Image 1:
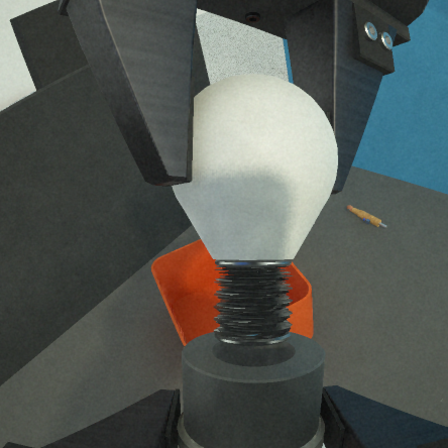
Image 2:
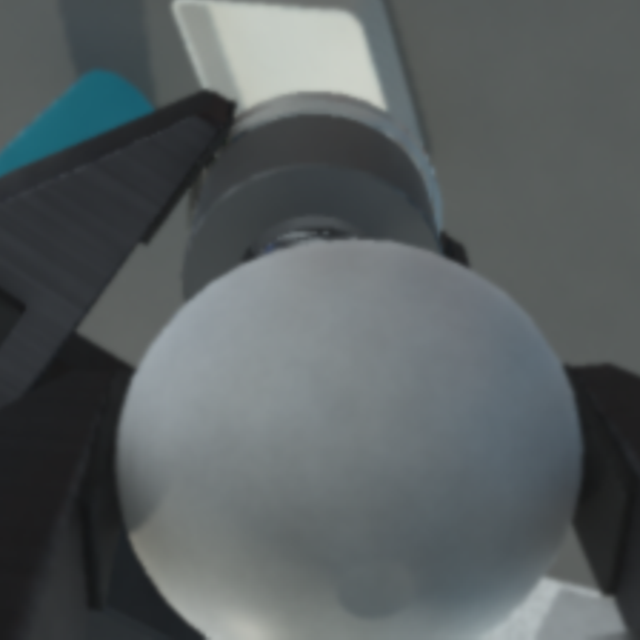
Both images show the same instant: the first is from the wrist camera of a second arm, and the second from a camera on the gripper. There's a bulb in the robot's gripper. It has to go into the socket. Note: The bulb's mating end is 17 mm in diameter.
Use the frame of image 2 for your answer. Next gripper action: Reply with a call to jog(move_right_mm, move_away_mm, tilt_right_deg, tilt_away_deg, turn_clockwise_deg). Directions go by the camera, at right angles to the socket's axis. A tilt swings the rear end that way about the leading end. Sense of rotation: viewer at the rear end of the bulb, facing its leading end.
jog(0.0, 0.4, -4, 6, 0)
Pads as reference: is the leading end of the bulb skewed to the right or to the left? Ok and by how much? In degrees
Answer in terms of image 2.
Left, 2 deg
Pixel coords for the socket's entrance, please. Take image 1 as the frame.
[253, 349]
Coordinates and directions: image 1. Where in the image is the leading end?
[252, 337]
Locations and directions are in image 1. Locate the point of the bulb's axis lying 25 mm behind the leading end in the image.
[253, 221]
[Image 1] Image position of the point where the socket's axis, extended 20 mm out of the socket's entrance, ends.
[255, 259]
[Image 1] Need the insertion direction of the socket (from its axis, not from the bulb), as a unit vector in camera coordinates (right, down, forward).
[0.00, 1.00, -0.02]
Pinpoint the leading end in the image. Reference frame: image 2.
[314, 292]
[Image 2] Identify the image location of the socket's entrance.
[314, 284]
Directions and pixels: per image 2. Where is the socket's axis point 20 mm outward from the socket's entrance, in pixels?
[313, 374]
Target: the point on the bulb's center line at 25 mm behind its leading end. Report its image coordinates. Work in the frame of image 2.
[334, 388]
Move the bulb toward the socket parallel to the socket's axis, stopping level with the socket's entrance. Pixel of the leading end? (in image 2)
[314, 281]
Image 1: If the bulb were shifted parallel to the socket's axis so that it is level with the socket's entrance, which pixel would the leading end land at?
[252, 349]
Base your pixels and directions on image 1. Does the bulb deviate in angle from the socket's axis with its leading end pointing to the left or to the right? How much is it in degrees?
Right, 1 deg
